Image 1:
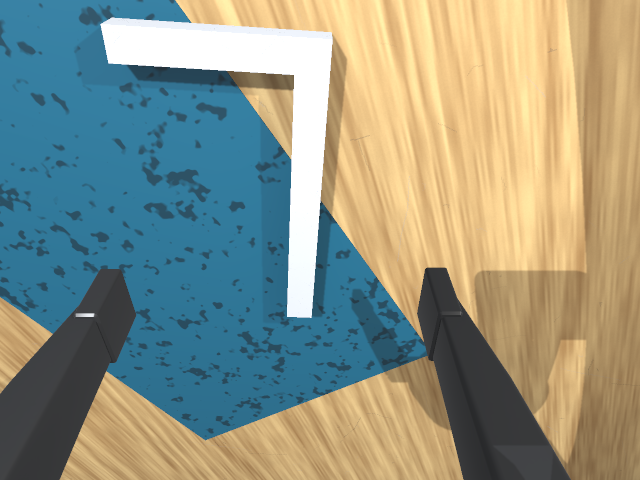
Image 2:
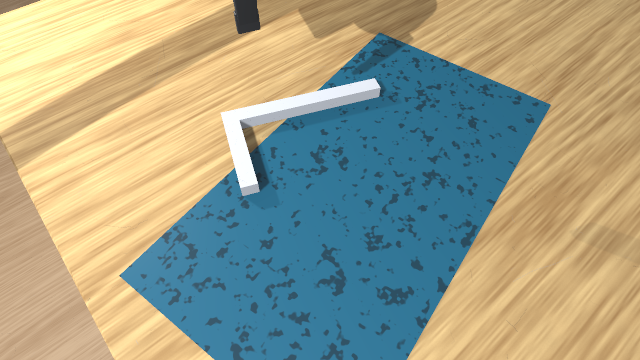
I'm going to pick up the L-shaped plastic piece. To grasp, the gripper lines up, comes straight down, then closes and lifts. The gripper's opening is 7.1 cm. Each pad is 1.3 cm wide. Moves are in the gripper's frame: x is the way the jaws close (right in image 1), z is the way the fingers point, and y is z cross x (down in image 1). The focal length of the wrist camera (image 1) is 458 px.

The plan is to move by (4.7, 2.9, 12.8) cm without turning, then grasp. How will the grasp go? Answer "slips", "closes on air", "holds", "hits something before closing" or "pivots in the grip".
hits something before closing
